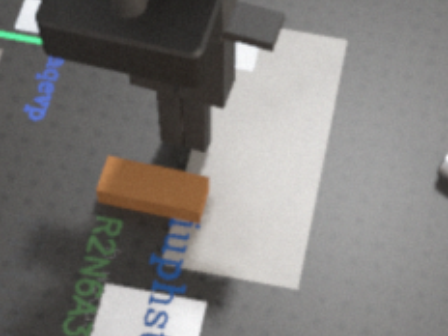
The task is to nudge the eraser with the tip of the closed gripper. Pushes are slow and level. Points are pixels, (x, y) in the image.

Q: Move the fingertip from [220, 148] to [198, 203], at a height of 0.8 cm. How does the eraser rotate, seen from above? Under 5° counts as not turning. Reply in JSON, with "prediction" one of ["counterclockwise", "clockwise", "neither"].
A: {"prediction": "clockwise"}
